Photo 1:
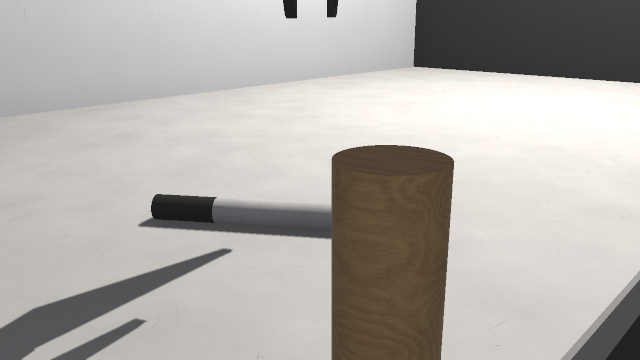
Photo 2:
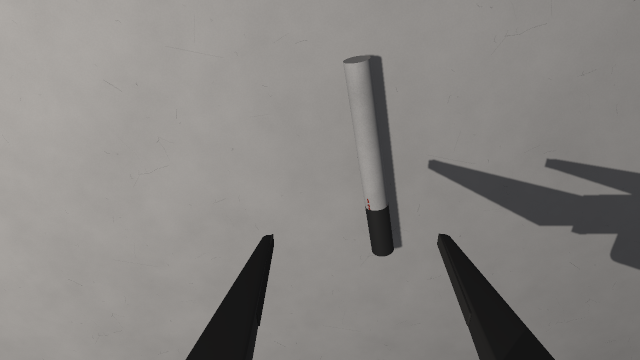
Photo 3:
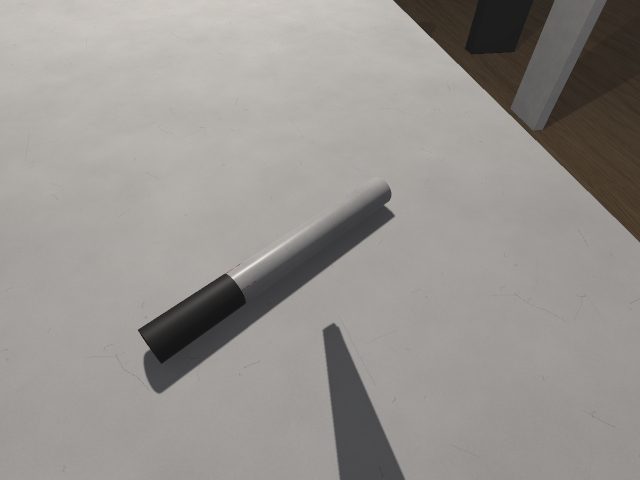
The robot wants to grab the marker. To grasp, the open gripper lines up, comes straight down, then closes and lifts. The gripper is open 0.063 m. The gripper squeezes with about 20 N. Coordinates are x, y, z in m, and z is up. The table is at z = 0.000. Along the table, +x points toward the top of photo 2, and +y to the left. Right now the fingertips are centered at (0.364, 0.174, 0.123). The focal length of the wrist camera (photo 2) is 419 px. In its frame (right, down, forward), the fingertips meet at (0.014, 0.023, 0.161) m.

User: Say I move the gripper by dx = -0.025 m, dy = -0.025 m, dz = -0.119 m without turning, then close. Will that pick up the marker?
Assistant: Yes.
